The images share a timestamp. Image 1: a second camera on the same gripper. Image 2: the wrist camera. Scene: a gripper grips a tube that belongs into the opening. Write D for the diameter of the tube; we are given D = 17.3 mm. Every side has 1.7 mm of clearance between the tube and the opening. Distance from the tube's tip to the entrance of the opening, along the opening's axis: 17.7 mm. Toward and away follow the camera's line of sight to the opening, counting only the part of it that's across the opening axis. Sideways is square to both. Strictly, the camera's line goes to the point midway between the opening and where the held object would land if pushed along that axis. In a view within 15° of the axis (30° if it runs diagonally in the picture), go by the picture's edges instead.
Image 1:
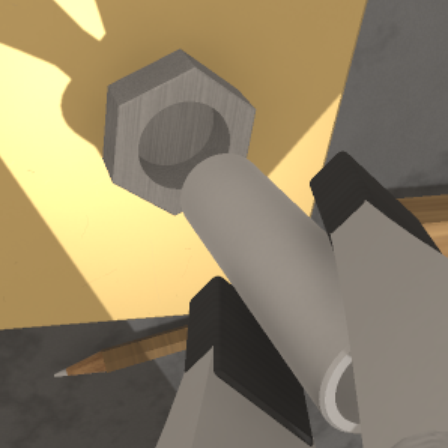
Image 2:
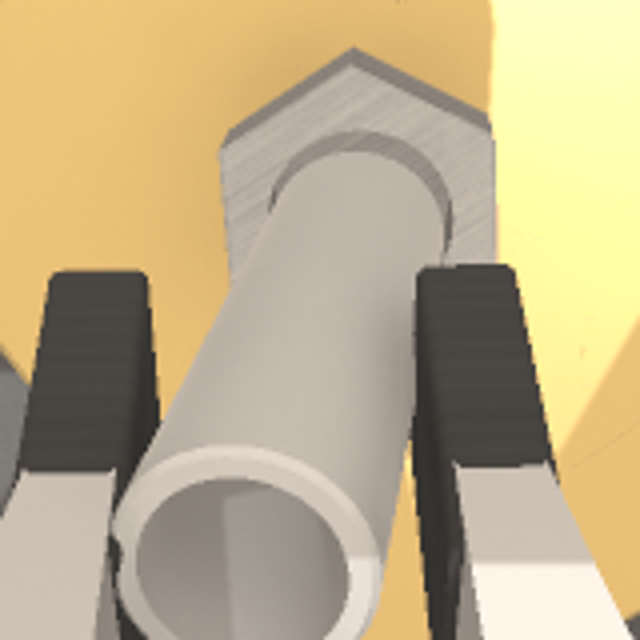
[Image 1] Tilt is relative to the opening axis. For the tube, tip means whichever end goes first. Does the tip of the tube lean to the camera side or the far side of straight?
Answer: It leans to the far side, by 5°.

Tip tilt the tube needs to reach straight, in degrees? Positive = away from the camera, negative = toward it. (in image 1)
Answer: -5°

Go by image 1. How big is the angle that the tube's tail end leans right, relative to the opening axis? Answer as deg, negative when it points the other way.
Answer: 4

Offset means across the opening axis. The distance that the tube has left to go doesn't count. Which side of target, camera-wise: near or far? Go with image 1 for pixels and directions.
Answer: Far.

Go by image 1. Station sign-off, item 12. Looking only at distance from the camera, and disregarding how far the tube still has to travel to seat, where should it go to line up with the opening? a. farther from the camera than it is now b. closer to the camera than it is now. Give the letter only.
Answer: b

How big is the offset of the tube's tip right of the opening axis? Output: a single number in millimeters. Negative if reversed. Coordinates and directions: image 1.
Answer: 1

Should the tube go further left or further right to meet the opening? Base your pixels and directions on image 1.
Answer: left
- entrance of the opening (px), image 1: (184, 146)
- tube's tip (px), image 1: (222, 194)
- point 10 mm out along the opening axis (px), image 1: (198, 168)
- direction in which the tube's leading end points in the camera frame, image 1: [-0.32, -0.47, 0.83]
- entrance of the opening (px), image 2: (359, 222)
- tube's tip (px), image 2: (356, 235)
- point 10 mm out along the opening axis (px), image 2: (357, 247)
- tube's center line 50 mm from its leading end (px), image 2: (272, 481)
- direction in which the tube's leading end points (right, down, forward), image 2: [0.16, -0.39, 0.91]
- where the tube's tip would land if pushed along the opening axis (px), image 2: (360, 190)
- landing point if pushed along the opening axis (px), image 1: (196, 155)

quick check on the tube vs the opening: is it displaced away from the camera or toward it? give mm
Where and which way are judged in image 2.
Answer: toward the camera, 4 mm

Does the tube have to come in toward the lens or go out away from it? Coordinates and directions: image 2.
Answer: out
